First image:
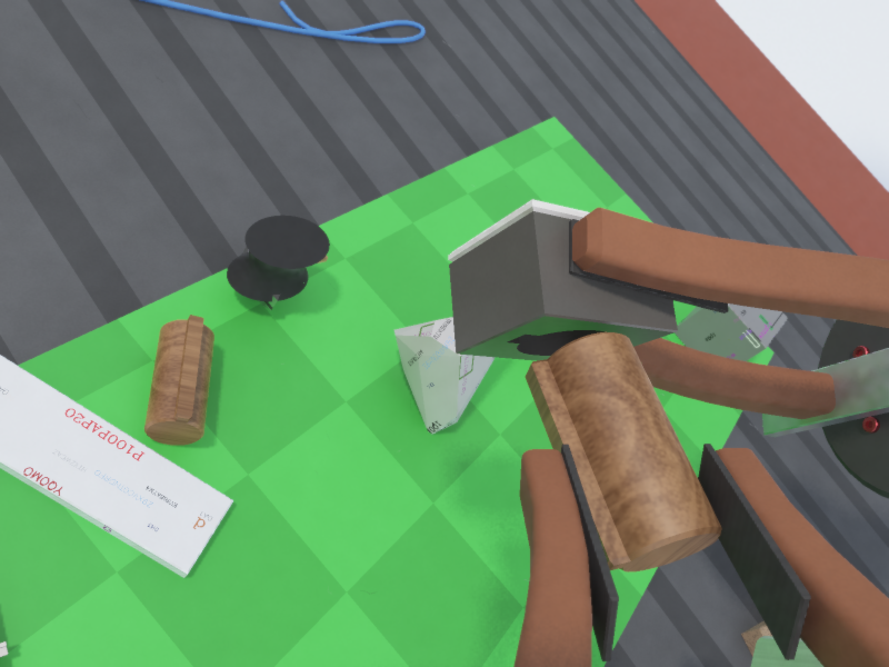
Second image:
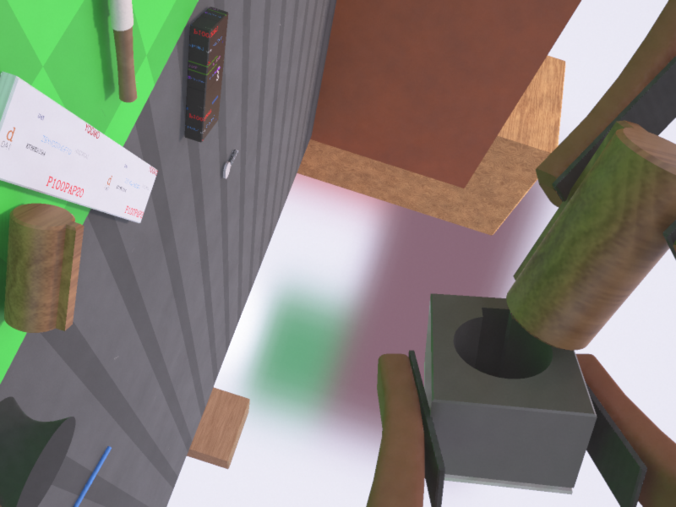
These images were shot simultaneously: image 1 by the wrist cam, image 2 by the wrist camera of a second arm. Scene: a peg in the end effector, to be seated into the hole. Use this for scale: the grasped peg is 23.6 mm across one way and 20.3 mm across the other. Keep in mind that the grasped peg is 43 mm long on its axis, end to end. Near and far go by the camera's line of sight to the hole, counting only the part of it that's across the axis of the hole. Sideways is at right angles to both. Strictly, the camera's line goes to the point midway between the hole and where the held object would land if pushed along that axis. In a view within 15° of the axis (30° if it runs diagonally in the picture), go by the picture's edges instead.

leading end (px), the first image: [584, 357]
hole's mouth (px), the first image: [564, 343]
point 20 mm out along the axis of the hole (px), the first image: [575, 430]
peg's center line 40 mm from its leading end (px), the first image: [663, 535]
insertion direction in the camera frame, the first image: [-0.07, -0.96, 0.26]
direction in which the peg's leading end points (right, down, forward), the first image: [-0.26, -0.82, 0.51]
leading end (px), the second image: [545, 319]
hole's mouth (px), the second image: [502, 345]
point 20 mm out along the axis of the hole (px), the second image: [515, 272]
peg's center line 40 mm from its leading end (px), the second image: [659, 168]
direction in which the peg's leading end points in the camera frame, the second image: [-0.31, 0.76, 0.56]
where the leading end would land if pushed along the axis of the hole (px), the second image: [541, 338]
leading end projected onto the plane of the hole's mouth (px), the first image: [581, 331]
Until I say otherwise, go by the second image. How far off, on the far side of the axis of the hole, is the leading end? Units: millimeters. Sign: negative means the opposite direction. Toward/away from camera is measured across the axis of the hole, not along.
+6
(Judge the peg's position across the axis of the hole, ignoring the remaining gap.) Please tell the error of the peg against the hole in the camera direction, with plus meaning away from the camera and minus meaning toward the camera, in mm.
+6 mm
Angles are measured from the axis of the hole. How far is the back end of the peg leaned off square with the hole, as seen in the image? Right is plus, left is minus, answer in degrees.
20°
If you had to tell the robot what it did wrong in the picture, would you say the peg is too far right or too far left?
I'd say it's too far right.
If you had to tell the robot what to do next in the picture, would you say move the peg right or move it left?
I'd say move it left.
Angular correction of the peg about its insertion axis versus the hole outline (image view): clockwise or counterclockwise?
clockwise
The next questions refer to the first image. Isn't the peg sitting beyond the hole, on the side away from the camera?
No
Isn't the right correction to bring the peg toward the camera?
No
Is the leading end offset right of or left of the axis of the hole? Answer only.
right
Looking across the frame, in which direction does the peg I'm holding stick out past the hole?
To the right.
